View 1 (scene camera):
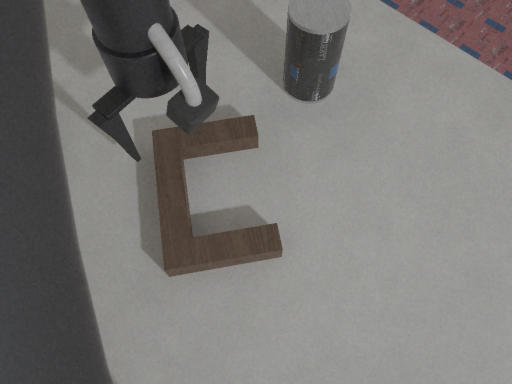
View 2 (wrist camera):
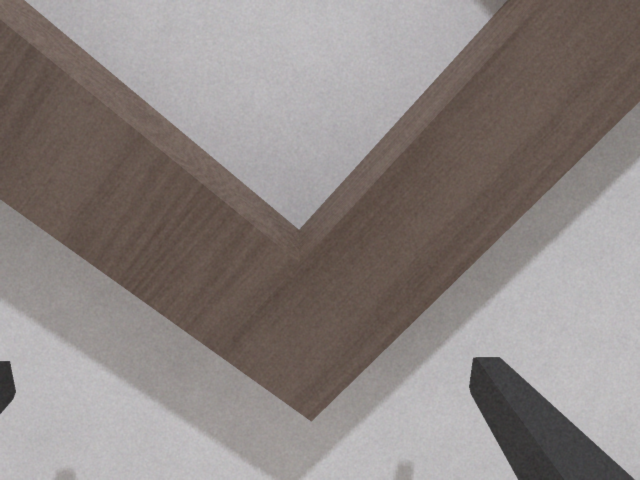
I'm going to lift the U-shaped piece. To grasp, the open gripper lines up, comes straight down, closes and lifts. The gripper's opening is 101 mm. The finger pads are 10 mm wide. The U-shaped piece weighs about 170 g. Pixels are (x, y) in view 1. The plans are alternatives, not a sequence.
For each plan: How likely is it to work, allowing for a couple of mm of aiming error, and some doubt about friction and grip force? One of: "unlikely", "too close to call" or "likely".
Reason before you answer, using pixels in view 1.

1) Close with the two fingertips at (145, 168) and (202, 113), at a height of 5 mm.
Way in: clear.
The fingers overlap it by 22 mm from their tips.
They meet a corner or a slope.
That's too steep for friction to hold.
Answer: unlikely

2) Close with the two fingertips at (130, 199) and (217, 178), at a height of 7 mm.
Way in: clear.
The fingers overlap it by 20 mm from their tips.
Width at the pads: 29 mm
Once gripped, the pads press on it about 5° from head-on.
Weight: about 170 g
Center of mass: (201, 193), 34 mm horizontally from the middle of where it's gripped
The pads can hold that.
Answer: likely

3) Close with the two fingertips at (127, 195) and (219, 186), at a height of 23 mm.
Way in: clear.
The fingers overlap it by 3 mm from their tips.
Width at the pads: 29 mm
Once gripped, the pads press on it head-on.
Weight: about 170 g
Center of mass: (201, 193), 33 mm horizontally from the middle of where it's gripped
The pads can hold that.
Answer: likely

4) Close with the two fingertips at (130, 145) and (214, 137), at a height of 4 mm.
Way in: a finger hits the U-shaped piece at (215, 123).
Answer: unlikely

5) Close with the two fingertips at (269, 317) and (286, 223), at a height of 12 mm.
Way in: clear.
The fingers overlap it by 15 mm from their tips.
They only catch its edge, so the first finger pushes it aside.
Answer: unlikely

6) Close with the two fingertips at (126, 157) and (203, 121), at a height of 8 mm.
Way in: clear.
The fingers overlap it by 19 mm from their tips.
They meet a corner or a slope.
That's too steep for friction to hold.
Answer: unlikely
